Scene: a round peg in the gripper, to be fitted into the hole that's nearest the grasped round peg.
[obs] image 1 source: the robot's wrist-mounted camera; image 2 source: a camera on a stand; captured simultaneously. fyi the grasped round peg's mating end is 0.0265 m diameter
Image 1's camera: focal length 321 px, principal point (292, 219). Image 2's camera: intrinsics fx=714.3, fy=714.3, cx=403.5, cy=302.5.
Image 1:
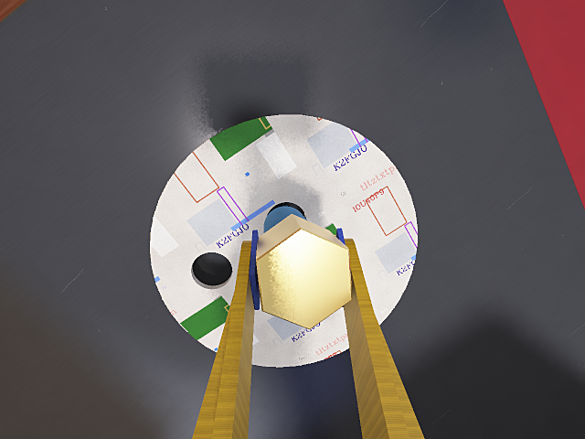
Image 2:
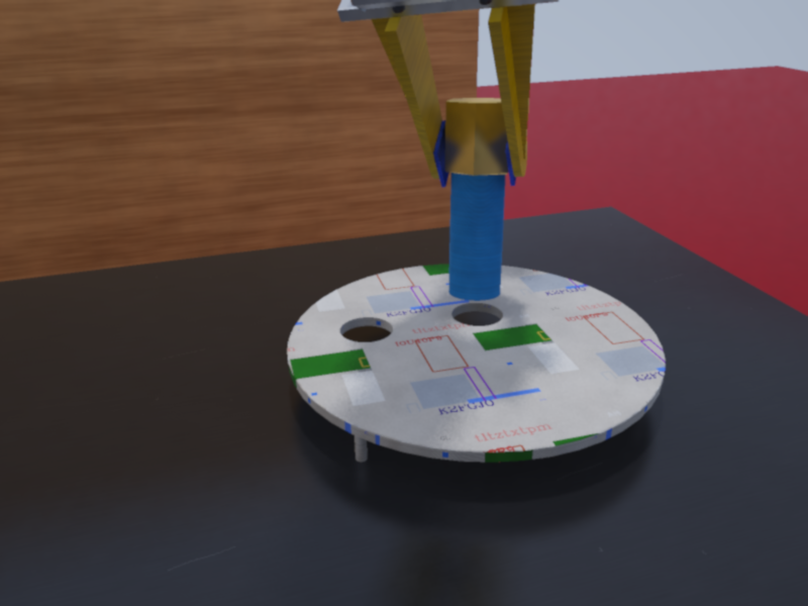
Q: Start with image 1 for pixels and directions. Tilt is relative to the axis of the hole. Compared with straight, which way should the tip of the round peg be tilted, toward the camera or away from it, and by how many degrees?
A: Toward the camera, 7°

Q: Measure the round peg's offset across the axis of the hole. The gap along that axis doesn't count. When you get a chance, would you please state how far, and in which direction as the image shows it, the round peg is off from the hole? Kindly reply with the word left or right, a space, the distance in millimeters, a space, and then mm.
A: left 1.8 mm
